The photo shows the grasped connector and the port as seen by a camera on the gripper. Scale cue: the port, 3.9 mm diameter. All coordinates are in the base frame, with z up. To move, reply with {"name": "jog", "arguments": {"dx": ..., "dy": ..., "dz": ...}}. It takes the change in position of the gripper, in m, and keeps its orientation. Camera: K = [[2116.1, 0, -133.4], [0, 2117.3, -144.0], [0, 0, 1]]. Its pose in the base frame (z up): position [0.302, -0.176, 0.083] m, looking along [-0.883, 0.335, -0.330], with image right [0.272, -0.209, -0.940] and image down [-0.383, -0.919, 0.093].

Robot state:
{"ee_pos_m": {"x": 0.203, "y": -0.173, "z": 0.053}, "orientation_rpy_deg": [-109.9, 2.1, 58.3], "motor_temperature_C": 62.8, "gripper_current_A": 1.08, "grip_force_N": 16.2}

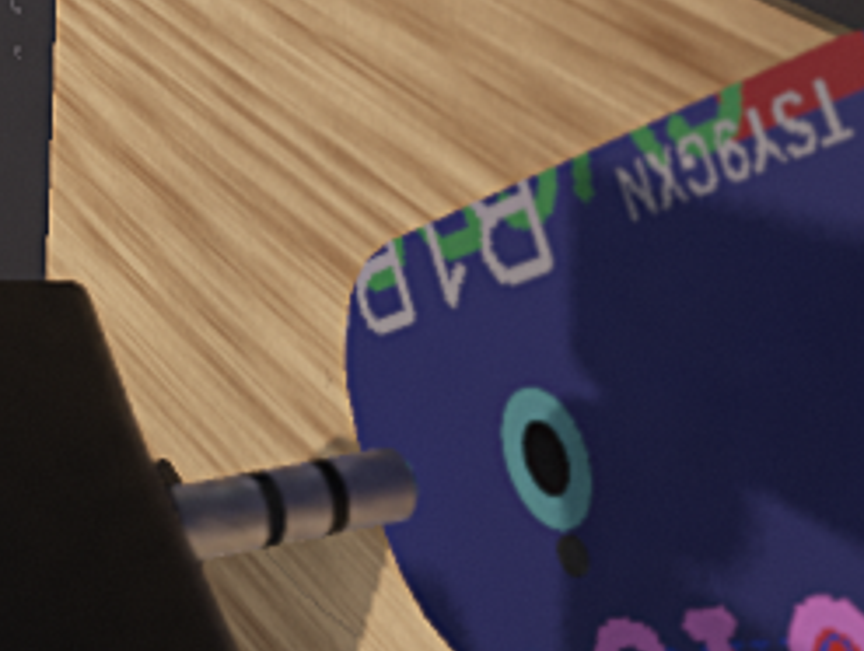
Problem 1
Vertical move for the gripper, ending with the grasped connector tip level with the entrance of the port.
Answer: {"name": "jog", "arguments": {"dx": 0.000, "dy": 0.000, "dz": -0.008}}
